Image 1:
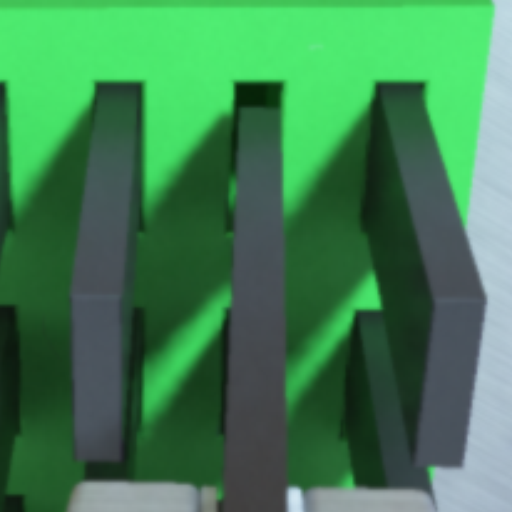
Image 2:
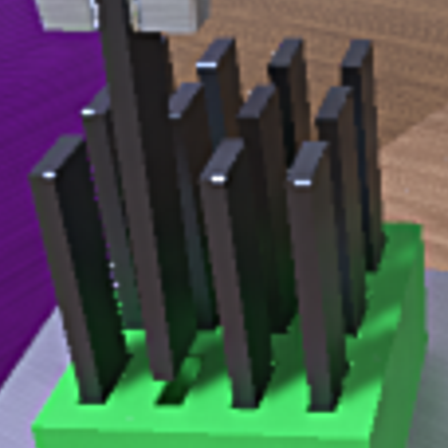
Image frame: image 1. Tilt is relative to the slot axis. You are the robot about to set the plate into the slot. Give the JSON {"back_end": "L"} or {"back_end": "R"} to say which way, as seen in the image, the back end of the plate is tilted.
{"back_end": "L"}

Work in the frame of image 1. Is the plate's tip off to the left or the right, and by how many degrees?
The right, 2.1°
